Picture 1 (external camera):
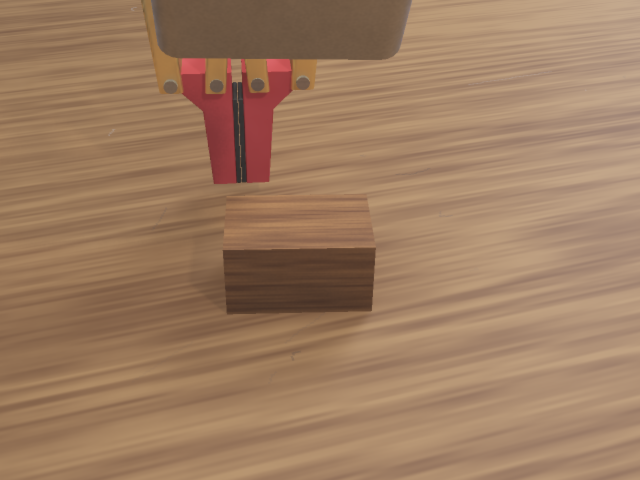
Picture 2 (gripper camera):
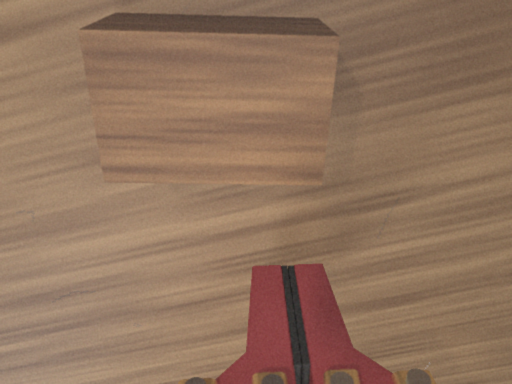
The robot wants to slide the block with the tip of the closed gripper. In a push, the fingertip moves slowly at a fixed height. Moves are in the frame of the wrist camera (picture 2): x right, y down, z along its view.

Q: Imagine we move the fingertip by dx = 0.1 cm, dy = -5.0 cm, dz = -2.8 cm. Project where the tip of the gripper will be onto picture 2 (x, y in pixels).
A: [301, 86]

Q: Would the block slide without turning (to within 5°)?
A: No.
